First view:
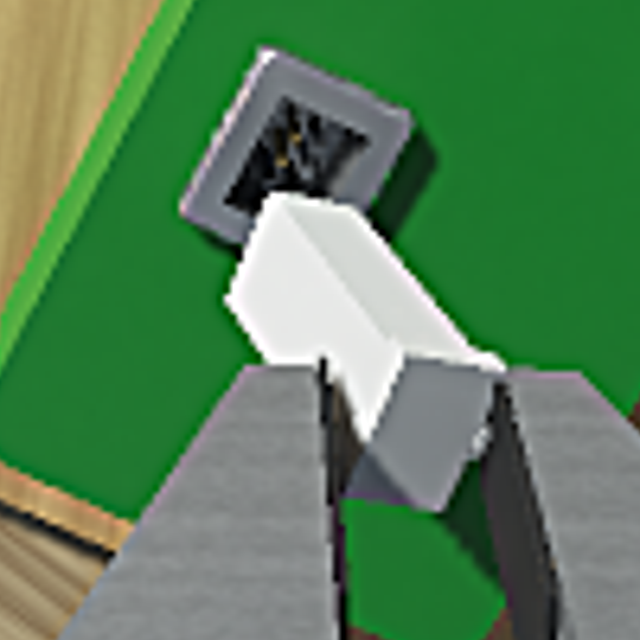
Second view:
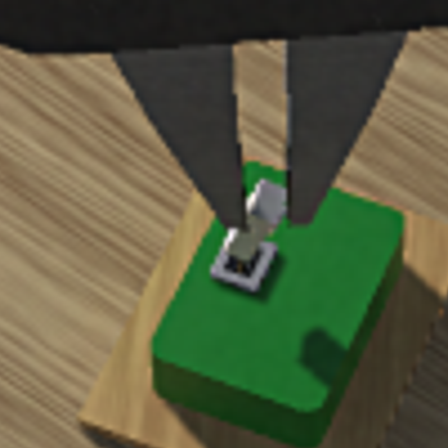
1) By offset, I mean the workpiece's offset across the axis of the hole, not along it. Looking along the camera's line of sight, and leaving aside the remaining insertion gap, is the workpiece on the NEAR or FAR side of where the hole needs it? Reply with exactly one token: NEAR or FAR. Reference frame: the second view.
NEAR
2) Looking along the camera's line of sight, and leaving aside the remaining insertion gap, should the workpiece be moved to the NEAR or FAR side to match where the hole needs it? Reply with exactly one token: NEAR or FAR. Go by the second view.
FAR
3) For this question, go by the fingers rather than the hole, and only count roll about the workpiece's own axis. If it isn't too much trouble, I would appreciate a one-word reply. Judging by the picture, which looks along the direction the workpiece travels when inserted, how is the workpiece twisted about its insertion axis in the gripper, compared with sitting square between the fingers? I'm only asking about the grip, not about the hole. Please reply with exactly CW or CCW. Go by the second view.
CW
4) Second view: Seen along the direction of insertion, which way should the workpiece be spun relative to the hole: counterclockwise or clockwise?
It should be spun clockwise.
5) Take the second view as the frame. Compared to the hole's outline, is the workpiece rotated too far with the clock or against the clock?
against
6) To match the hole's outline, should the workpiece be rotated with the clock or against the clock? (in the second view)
with
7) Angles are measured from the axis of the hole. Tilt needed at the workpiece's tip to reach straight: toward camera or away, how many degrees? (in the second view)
Toward, 8°
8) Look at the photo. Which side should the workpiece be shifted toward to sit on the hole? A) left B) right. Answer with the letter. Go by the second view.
B
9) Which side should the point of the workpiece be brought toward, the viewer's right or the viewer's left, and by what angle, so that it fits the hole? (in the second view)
The viewer's right, 18°
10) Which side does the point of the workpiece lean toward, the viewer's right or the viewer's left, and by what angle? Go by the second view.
The viewer's left, 18°
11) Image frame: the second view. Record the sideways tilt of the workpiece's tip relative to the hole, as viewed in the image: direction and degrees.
Left, 18°
